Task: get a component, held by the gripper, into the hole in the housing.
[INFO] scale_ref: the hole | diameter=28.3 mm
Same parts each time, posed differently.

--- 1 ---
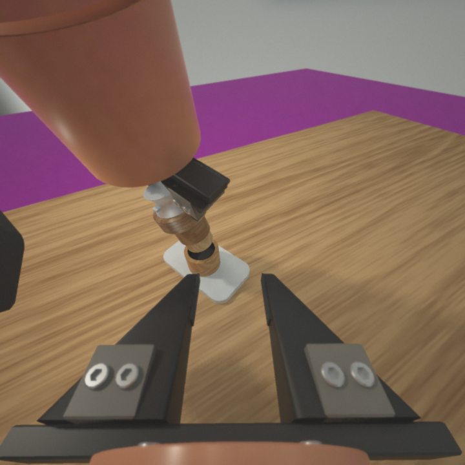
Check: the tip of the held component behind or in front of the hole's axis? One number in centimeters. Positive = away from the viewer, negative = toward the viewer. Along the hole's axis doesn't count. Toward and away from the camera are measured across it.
-0.23
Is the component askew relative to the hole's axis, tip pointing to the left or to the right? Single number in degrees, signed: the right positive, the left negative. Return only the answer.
+14
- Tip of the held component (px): (200, 242)
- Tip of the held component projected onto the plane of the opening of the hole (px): (202, 250)
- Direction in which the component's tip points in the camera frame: [0.30, 0.67, 0.68]

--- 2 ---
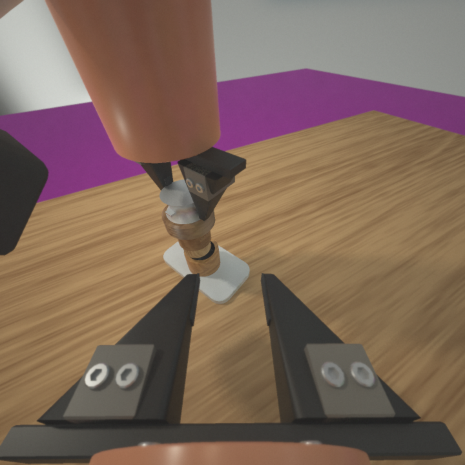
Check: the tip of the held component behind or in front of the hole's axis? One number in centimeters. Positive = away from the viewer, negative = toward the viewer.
-0.22
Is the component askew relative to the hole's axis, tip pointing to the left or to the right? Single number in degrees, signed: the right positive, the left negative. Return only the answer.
0
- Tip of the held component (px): (197, 247)
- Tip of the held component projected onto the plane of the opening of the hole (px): (198, 251)
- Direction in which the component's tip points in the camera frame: [0.04, 0.69, 0.72]

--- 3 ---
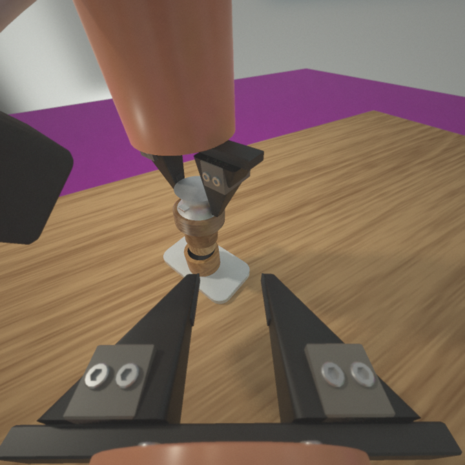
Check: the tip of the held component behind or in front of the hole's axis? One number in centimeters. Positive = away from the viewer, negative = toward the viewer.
-0.29
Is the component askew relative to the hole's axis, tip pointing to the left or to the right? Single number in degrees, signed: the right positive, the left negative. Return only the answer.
-5
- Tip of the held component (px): (202, 245)
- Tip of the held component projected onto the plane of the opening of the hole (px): (203, 250)
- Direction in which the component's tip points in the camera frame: [-0.05, 0.70, 0.71]
